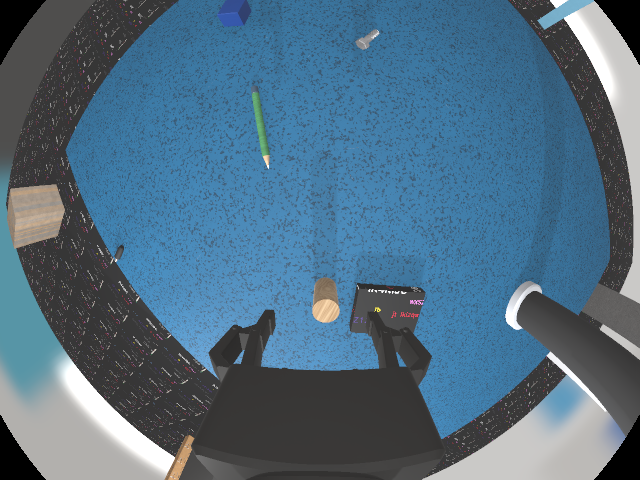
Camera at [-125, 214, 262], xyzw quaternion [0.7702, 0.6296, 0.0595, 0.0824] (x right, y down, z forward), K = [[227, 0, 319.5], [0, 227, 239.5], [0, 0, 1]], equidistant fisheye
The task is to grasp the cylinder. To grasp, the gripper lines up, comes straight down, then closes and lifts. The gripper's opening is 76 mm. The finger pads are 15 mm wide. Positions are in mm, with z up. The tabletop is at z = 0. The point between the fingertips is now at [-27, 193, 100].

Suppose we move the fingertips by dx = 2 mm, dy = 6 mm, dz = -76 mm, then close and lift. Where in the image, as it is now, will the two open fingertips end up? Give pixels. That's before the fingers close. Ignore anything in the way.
[293, 284] and [360, 285]

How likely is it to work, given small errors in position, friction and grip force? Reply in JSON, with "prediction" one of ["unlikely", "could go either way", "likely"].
{"prediction": "could go either way"}

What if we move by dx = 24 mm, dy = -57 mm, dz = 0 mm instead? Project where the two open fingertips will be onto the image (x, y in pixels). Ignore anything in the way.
[226, 344] and [305, 352]

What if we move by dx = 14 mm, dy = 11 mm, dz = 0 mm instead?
[292, 330] and [380, 330]

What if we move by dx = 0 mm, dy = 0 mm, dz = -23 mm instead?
[280, 305] and [362, 306]

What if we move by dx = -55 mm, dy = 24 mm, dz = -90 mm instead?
[298, 231] and [365, 232]
